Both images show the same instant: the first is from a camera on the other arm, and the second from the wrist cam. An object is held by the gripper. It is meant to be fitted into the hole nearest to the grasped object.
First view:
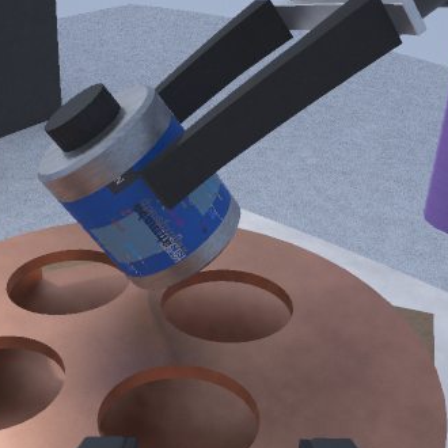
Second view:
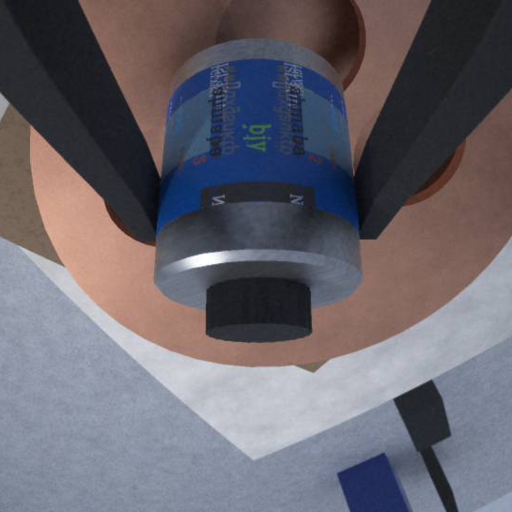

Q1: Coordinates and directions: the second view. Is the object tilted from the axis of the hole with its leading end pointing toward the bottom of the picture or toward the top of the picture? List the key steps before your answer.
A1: Leading end at (256, 94)
50 mm back along its center line: (257, 227)
If it were straight, that would be at (296, 156)
The difference has a component of 83.6 px toward the bottom of the picture
At about 3.12 px/mm, that's 83.6 / 3.12 = 26.8 mm
Its rear end leans asin(26.8 / 50) = 32° that way, so its leading end points toward the top of the picture
Answer: Up

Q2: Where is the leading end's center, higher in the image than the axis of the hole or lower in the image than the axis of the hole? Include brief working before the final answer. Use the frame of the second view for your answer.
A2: Leading end at (256, 94), hole at (293, 44)
Gap along the axis ≈ 23.7 mm
Pushed straight in, it lands at (243, 75)
Its miss has a component of 28.6 px toward the bottom of the picture
Scale that way ≈ 2.44 px/mm
Offset = 28.6 / 2.44 = 11.7 mm
Answer: Lower
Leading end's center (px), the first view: (186, 243)
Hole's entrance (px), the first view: (227, 303)
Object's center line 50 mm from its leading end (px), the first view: (120, 162)
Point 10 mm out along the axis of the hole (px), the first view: (228, 284)
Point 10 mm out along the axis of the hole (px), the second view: (301, 50)
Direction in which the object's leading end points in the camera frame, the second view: [-0.01, -0.95, 0.31]
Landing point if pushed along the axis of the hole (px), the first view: (185, 287)

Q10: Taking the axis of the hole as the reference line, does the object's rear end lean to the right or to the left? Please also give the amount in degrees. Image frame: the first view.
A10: Left, 34 deg
